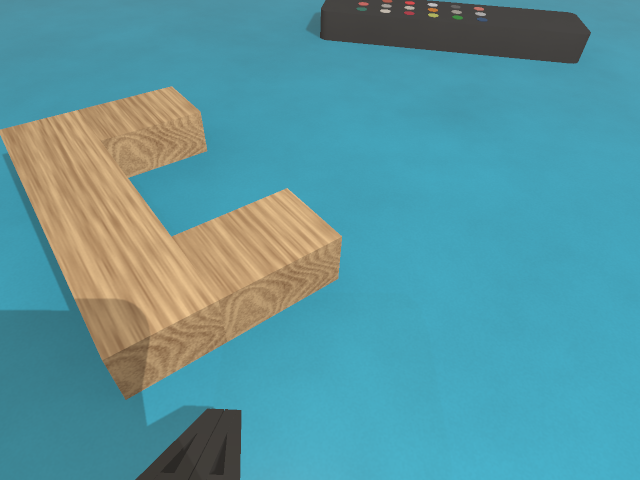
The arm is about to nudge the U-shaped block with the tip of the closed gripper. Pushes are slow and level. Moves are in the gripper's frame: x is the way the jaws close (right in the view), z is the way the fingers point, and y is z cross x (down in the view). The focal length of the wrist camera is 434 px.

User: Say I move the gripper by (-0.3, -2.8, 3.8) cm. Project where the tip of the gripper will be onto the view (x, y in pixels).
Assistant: (243, 273)

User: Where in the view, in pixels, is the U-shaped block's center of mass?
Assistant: (137, 205)

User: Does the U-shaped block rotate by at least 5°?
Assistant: Yes
